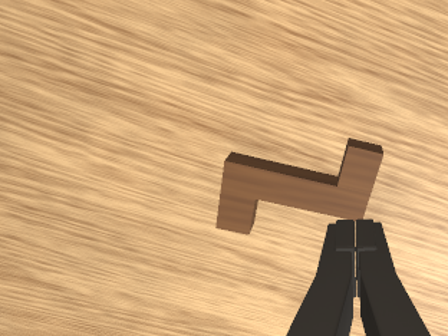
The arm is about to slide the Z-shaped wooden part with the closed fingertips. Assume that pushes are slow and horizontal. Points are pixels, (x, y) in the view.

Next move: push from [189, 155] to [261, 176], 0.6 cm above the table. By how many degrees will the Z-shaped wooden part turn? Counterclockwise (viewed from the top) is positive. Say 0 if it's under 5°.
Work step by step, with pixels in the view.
In the view, it goes mostly right.
The center of mass is at [297, 187].
The push's line passes through the center of mass.
Pushing right, through the center of mass, slides it with almost no turn.
Answer: 0
